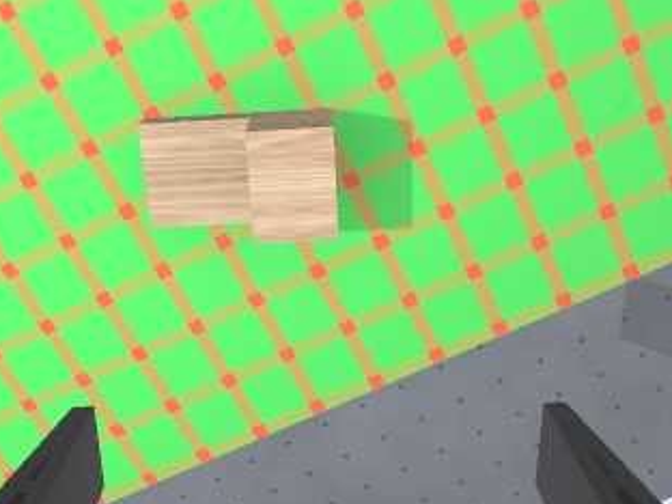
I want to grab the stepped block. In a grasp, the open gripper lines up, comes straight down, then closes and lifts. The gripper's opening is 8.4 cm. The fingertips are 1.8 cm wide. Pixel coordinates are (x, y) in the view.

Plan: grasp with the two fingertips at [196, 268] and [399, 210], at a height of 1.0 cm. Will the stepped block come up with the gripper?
No.
